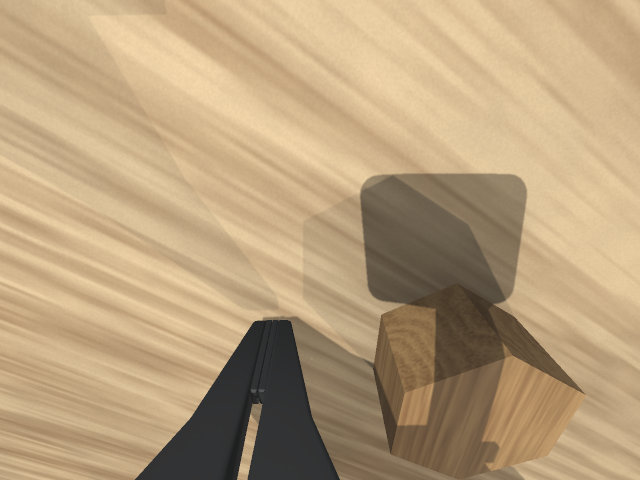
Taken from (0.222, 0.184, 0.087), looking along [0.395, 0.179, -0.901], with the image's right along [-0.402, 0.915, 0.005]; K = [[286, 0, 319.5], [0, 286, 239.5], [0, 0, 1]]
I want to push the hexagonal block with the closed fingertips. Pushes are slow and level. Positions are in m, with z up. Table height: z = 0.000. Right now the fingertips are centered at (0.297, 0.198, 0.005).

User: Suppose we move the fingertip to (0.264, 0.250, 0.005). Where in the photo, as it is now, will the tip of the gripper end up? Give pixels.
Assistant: (441, 305)

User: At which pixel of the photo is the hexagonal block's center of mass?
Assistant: (457, 379)

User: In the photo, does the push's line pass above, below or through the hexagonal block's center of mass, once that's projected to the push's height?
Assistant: Above it

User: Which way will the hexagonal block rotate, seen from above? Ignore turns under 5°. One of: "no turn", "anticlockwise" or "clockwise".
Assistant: clockwise

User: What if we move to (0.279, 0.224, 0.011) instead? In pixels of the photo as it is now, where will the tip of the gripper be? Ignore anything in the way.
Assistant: (358, 323)
